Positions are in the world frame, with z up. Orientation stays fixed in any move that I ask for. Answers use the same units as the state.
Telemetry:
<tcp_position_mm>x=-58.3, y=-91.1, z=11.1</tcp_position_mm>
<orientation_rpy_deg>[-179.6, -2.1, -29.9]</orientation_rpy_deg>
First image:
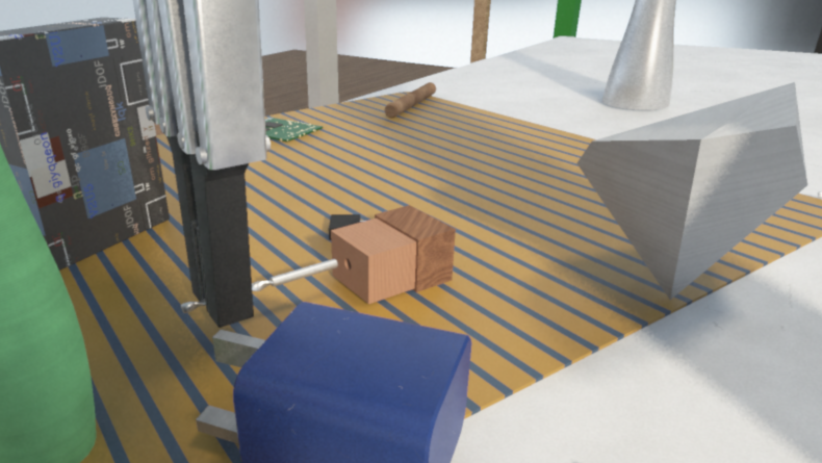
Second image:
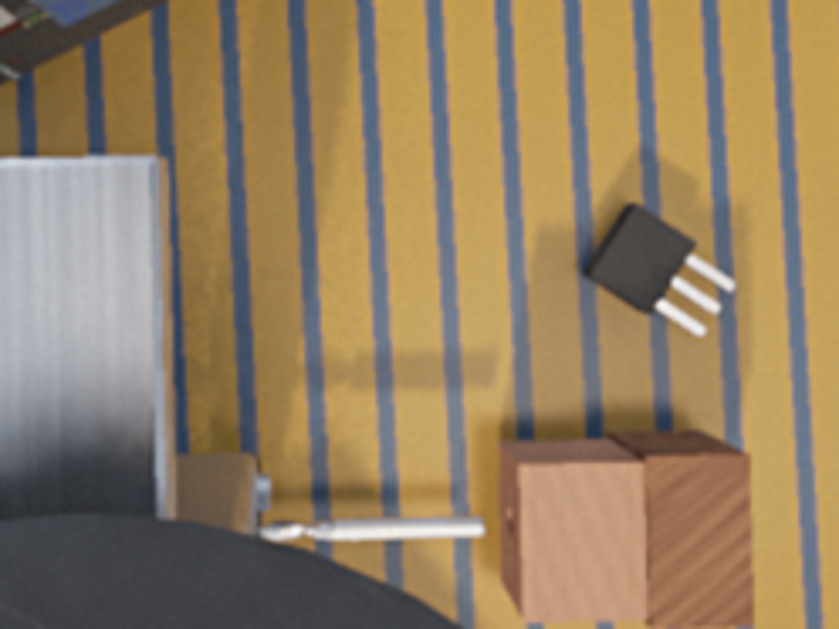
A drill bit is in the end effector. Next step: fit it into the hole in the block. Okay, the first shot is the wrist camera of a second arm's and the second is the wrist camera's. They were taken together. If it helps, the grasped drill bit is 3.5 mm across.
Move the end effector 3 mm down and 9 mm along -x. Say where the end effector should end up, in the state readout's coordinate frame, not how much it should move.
x=-67.3, y=-91.1, z=8.1
